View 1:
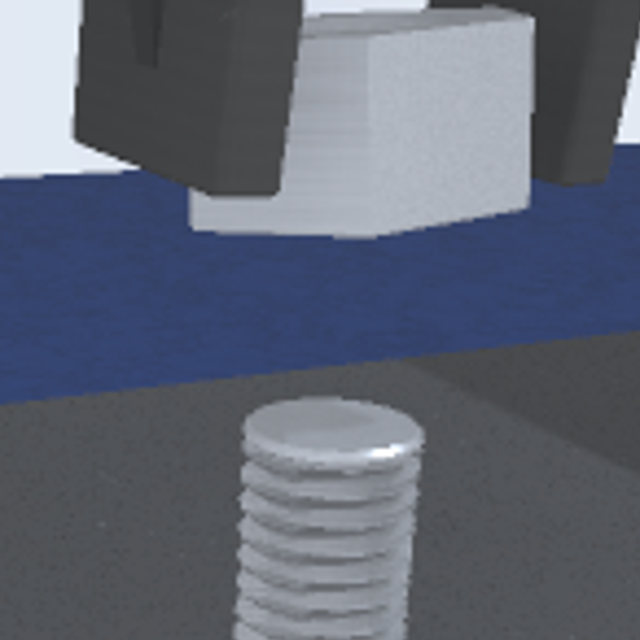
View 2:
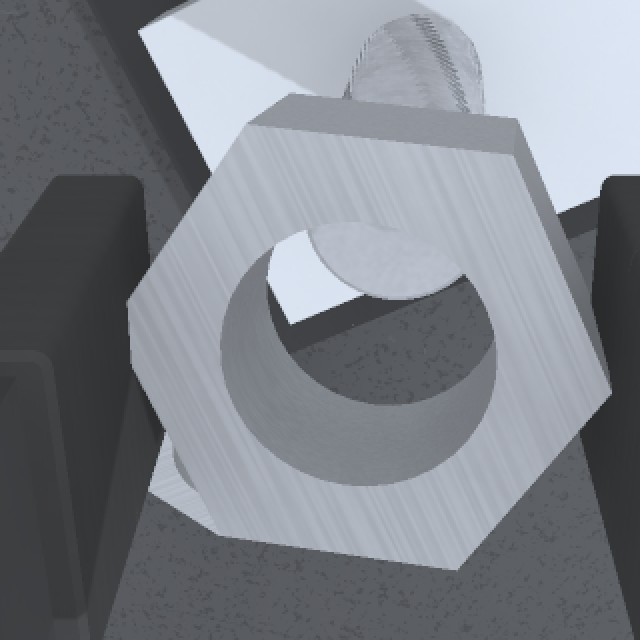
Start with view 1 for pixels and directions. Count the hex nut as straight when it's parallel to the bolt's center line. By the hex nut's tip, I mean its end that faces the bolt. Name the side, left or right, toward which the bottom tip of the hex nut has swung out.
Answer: right
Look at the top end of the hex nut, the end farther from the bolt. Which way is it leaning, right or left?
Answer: Left
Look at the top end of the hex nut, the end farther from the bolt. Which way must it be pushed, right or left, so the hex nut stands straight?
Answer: Right
